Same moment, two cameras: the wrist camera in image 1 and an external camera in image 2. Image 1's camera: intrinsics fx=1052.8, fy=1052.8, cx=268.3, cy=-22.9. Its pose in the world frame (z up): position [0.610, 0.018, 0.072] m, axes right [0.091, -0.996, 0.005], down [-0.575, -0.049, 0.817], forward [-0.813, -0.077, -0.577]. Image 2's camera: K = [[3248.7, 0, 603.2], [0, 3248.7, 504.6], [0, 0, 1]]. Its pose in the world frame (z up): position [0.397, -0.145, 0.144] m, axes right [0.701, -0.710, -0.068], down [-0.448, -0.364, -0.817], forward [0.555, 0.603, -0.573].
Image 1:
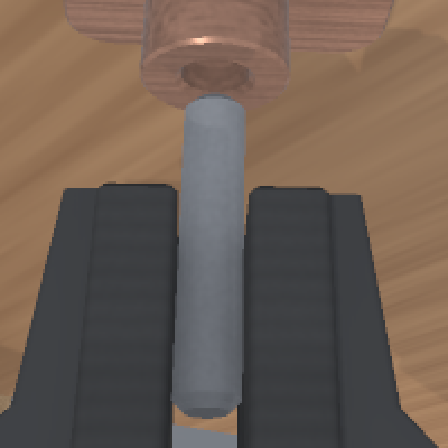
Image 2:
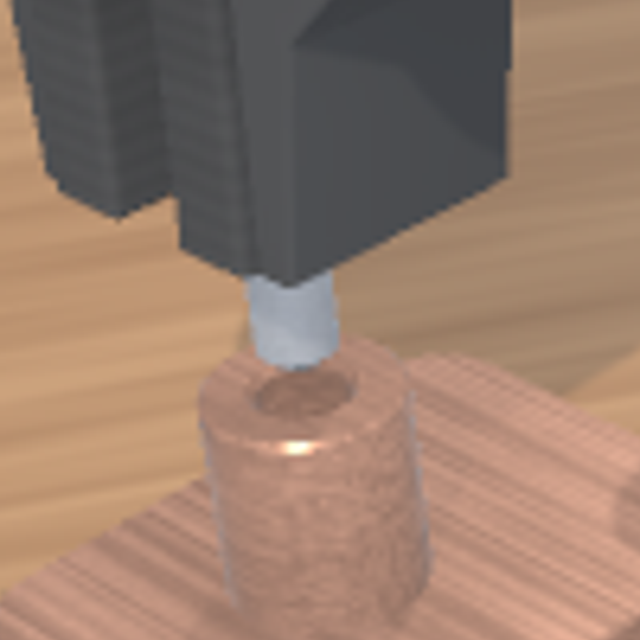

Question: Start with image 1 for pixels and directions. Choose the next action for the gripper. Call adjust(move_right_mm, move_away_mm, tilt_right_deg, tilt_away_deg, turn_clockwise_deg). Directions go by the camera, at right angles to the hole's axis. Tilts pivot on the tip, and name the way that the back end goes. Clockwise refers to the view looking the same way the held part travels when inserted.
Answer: adjust(-0.1, 0.1, 0, 0, 0)
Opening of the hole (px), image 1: (215, 80)
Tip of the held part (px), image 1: (215, 102)
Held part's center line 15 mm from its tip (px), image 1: (211, 245)
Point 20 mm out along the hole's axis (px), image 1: (209, 270)
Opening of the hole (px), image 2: (302, 386)
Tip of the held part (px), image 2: (299, 355)
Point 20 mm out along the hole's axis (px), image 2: (267, 142)
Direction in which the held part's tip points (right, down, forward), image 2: [0.07, 0.82, 0.57]
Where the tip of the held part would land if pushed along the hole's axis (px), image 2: (303, 386)
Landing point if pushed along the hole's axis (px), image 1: (215, 80)

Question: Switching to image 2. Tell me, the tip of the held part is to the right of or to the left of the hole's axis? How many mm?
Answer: 0.1 mm right
